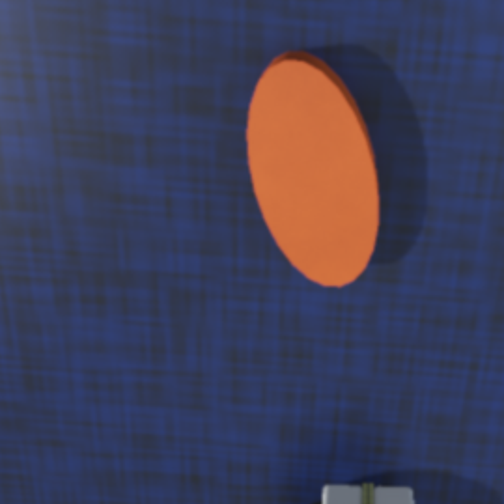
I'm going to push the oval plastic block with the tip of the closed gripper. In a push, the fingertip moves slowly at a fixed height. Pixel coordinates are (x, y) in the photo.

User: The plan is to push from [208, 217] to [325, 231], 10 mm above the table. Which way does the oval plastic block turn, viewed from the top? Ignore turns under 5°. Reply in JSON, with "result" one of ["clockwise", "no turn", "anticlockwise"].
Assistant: {"result": "anticlockwise"}
